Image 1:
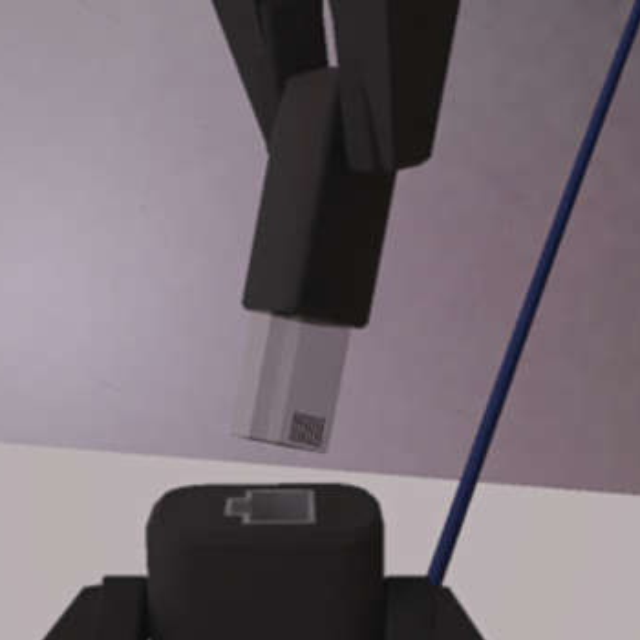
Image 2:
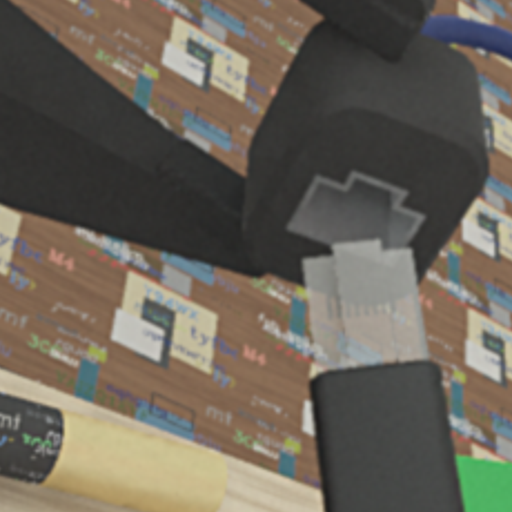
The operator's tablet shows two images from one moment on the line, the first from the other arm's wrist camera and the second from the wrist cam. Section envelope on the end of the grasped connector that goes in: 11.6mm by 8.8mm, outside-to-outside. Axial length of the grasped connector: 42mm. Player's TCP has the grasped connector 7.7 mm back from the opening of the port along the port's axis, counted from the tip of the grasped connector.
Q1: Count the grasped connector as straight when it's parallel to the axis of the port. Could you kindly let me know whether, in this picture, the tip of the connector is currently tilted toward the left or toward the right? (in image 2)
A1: The tip is tilted toward the left.

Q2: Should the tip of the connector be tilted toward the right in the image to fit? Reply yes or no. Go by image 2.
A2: yes

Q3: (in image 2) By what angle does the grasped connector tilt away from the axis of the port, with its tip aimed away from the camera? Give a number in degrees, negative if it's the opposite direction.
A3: -16

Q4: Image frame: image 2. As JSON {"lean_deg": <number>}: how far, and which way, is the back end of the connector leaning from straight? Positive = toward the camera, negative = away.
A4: {"lean_deg": -16}

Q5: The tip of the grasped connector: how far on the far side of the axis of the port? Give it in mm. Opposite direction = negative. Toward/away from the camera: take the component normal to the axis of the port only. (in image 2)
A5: 0.2

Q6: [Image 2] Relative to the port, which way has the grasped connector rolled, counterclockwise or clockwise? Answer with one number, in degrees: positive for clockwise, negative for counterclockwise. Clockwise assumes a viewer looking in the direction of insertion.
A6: -28

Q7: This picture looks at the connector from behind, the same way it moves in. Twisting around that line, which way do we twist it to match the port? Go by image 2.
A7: Clockwise.
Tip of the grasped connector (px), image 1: x=279, y=444
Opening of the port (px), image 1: x=279, y=506
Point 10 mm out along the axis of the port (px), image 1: x=278, y=425
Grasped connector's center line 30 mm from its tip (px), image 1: x=326, y=192
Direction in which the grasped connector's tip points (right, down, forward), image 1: [-0.19, 0.98, 0.07]
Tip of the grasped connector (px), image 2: x=357, y=269
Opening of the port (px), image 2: x=355, y=222
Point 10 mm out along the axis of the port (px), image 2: x=357, y=282
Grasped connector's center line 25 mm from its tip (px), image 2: x=387, y=475
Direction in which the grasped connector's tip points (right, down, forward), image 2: [-0.15, -0.88, 0.45]
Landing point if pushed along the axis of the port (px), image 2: x=356, y=223
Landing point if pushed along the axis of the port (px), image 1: x=280, y=505
